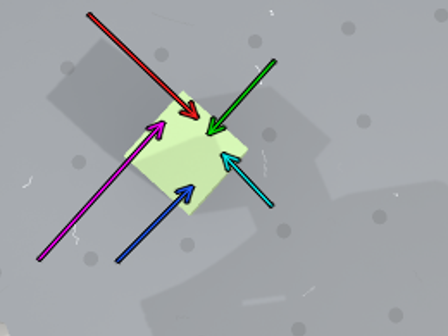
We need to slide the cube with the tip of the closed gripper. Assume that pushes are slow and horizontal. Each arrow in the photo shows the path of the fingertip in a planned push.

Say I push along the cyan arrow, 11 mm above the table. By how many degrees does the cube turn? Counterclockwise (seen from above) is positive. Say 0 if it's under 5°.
35
